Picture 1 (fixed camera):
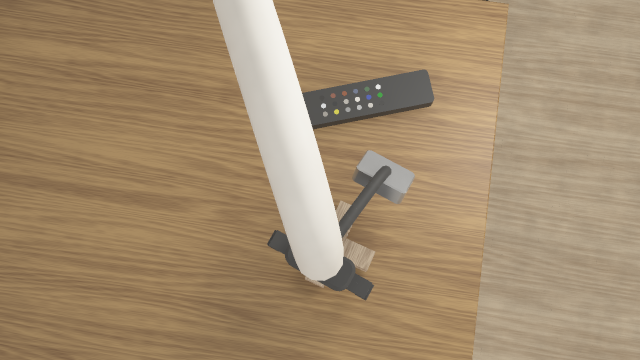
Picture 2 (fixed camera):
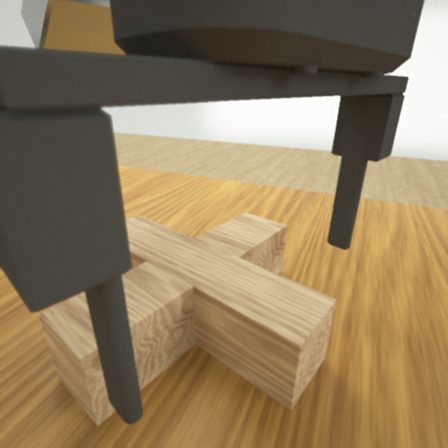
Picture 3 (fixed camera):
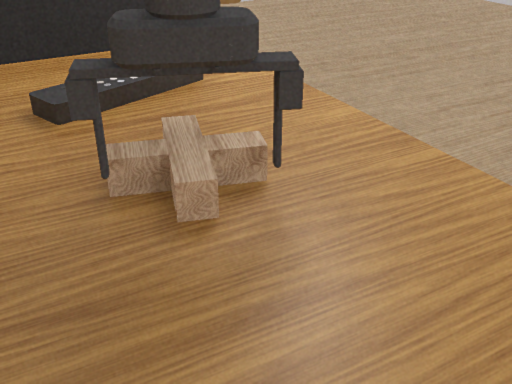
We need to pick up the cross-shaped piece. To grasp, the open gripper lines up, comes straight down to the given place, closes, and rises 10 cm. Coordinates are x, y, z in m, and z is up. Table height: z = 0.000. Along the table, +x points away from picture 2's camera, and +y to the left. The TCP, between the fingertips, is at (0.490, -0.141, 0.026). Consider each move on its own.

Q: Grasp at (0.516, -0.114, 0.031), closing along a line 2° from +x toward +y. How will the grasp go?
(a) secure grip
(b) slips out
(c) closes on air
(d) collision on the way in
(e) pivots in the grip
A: c

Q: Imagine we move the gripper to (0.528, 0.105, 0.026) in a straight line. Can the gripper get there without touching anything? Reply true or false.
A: false

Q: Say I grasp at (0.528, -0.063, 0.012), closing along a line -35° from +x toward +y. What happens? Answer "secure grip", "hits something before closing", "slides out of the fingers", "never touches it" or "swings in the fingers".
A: secure grip

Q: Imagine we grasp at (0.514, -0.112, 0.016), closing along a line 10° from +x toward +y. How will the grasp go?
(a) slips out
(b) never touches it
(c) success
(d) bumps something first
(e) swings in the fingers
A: c

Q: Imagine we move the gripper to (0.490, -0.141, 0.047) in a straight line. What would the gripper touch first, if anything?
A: Nothing

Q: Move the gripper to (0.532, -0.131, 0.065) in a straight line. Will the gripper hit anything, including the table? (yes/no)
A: no

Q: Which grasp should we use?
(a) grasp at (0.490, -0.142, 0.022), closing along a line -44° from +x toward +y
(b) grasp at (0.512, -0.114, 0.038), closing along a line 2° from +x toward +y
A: (a)

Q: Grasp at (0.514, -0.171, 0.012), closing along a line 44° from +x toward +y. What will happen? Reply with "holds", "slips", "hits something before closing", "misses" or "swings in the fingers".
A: hits something before closing

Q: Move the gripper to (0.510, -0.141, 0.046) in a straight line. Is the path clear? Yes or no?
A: Yes

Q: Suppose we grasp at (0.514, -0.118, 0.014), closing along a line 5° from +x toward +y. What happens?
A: It's held firmly, and lifts cleanly.

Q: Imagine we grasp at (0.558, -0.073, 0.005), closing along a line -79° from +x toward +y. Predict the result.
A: It slips out as the fingers close.

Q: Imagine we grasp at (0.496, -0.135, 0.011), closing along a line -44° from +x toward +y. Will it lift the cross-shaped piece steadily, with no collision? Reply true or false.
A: true

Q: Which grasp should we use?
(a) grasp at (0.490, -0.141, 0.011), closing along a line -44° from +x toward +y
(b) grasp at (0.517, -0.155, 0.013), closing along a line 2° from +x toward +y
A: (a)
